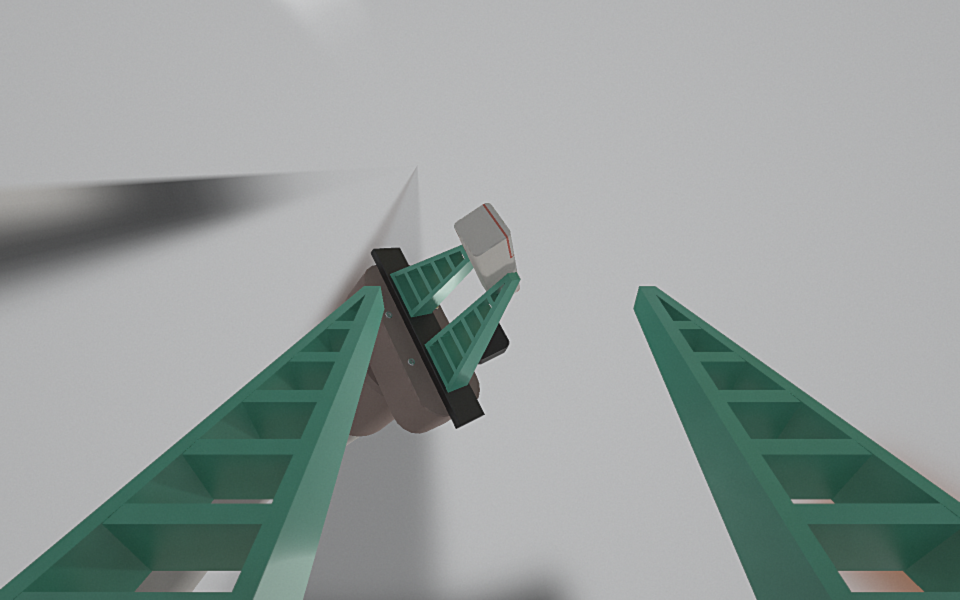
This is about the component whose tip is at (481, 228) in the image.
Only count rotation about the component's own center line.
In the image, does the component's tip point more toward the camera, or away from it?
toward
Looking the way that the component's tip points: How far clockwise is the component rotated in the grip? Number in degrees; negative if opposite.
5
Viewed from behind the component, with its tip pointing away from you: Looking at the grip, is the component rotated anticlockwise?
no
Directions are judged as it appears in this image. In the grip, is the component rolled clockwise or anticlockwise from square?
anticlockwise
